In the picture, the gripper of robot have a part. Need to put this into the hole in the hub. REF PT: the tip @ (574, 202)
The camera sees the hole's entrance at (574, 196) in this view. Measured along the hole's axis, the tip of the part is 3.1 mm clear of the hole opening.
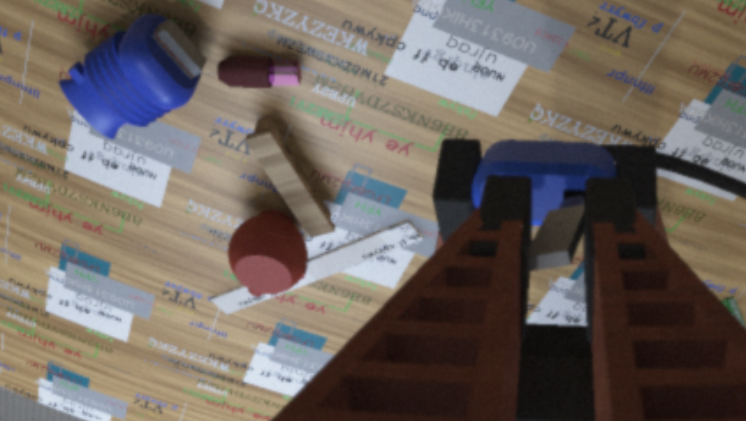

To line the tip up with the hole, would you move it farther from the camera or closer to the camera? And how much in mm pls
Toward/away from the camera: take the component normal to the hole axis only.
0 mm
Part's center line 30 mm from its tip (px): (546, 261)

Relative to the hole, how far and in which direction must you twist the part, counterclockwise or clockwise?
Twist it 15° clockwise.

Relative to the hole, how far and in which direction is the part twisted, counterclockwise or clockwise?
It's twisted 15° counterclockwise.
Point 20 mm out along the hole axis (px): (571, 237)
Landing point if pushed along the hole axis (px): (574, 196)
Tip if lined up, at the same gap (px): (574, 202)

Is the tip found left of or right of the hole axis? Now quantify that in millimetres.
0 mm

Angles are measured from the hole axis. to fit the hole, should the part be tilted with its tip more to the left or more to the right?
left

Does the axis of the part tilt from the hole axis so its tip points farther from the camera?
Yes

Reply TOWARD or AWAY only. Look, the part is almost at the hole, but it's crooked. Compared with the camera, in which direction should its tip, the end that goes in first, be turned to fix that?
TOWARD
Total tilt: 7°
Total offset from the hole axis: 0 mm
